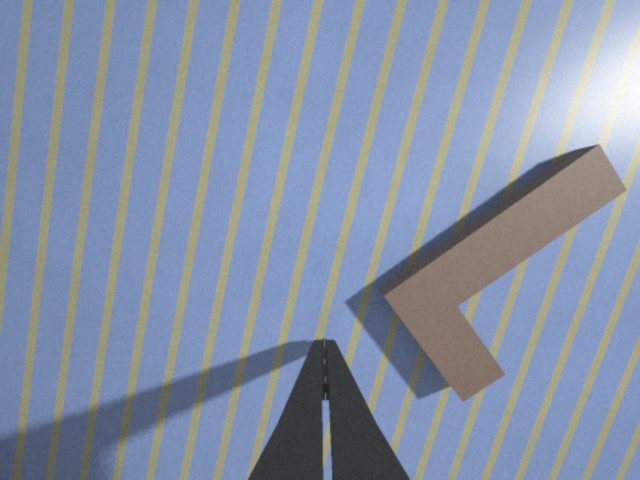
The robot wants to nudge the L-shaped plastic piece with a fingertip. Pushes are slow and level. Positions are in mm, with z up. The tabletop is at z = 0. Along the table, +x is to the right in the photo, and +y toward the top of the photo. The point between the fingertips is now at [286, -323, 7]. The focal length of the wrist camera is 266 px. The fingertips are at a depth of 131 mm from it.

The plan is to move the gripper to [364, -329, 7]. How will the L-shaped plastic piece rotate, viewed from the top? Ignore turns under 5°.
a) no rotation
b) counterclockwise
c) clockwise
b
